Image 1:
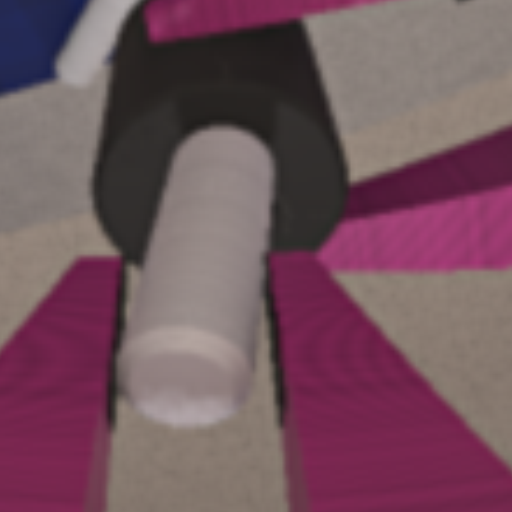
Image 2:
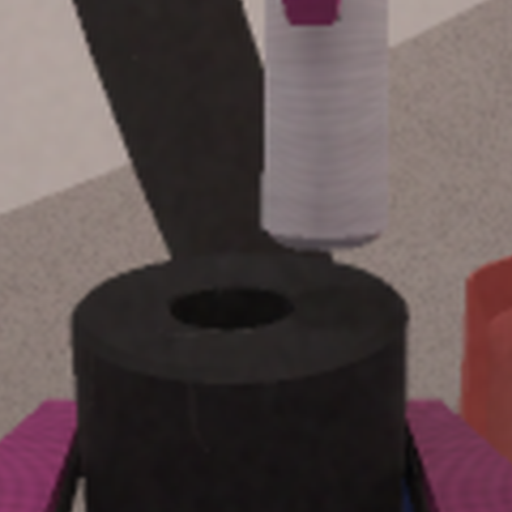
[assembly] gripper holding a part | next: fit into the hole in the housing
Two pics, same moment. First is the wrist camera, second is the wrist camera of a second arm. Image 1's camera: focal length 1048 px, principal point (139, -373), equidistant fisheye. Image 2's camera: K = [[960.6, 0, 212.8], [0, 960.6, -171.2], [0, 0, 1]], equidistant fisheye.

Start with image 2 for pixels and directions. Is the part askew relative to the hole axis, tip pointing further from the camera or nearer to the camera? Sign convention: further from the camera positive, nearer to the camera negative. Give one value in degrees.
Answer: -6
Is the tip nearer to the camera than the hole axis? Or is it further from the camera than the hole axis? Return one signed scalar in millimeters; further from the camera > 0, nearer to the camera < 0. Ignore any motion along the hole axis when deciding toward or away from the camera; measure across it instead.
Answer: -1
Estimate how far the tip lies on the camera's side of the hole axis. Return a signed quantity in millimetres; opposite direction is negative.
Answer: 1
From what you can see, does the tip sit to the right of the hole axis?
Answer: yes
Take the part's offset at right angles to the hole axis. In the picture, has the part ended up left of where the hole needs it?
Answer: No
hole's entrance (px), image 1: (227, 199)
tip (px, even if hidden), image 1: (223, 165)
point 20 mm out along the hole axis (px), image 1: (231, 262)
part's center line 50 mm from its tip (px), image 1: (188, 352)
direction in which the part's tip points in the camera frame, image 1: [0.16, 0.01, 0.99]
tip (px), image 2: (325, 241)
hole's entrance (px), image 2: (231, 304)
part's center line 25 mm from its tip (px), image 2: (326, 54)
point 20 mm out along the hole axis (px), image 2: (227, 164)
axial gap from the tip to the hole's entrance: 9 mm
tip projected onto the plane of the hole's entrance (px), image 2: (325, 304)
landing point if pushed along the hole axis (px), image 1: (222, 139)
